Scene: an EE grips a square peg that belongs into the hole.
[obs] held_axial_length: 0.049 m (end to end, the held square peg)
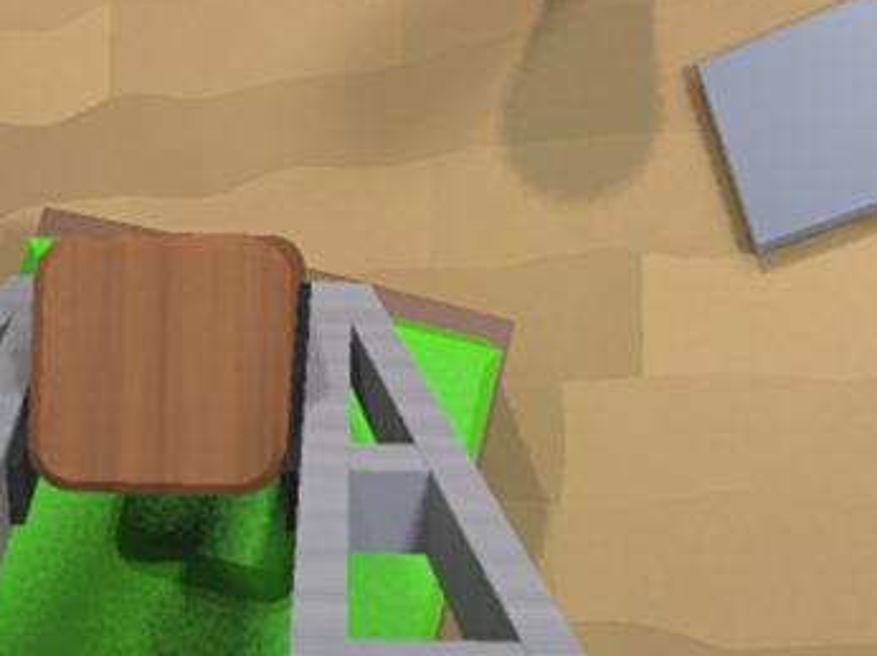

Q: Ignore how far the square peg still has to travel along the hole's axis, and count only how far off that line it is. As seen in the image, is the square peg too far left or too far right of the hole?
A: Too far left

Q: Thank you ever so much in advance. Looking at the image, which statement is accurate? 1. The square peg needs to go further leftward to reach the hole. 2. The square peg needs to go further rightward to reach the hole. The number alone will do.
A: 2

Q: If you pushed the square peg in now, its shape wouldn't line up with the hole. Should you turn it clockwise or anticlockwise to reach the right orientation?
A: Turn it clockwise.

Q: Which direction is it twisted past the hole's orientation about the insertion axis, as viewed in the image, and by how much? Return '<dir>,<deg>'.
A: counterclockwise,12.3

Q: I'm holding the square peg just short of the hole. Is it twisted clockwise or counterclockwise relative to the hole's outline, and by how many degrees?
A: Counterclockwise, 12.3 degrees.

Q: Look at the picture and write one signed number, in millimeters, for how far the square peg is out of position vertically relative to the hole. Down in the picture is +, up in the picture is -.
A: -16.4 mm

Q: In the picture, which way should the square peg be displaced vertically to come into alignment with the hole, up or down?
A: Down
